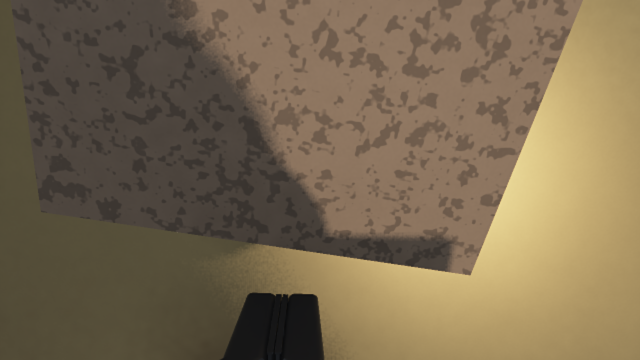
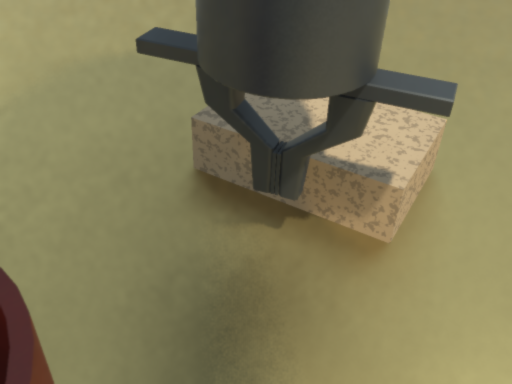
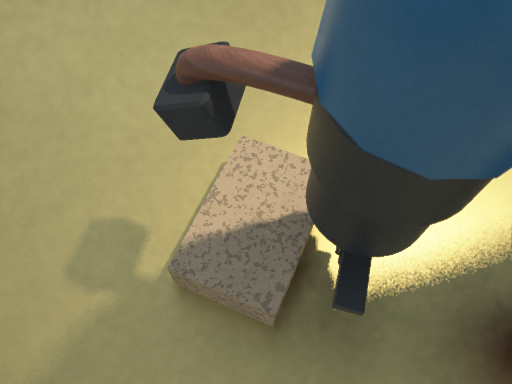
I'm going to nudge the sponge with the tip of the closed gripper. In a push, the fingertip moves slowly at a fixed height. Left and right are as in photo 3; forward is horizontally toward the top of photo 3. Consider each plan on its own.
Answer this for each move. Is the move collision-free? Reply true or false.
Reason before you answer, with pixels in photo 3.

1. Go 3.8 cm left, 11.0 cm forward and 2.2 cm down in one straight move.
Path of the gripper's tip: (344, 241) to (277, 121)
Height above the table: 2.5 cm to 0.3 cm
After 2.5 cm, a finger hits the sponge at (325, 191).
Answer: false

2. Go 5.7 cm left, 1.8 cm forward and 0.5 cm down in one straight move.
Path of the gripper's tip: (344, 241) to (253, 218)
Height above the table: 2.5 cm to 2.1 cm
After 1.8 cm, a finger hits the sponge at (313, 217).
Answer: false
